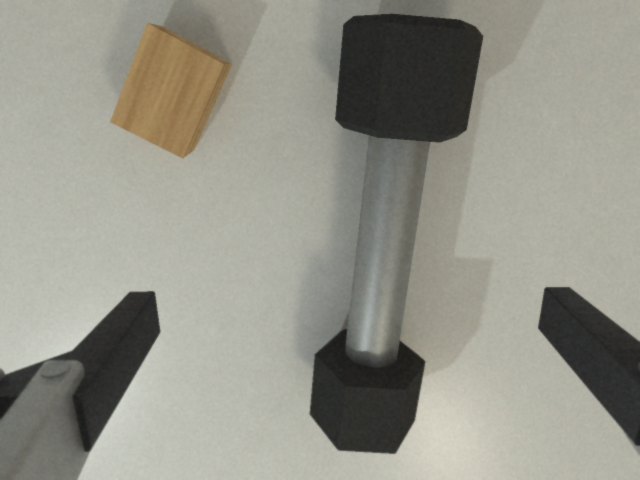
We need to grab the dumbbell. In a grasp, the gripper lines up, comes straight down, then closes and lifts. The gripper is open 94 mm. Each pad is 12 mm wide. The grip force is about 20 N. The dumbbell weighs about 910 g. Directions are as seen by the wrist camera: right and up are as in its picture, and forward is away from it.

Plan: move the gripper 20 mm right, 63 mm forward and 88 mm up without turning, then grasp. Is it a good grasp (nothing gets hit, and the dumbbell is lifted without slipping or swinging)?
No.

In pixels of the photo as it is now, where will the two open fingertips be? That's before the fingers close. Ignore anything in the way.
(267, 51) and (518, 49)

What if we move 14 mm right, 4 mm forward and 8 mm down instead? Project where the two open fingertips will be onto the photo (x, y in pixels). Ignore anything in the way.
(217, 341) and (587, 337)

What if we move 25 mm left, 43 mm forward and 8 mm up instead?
(125, 268) and (407, 265)
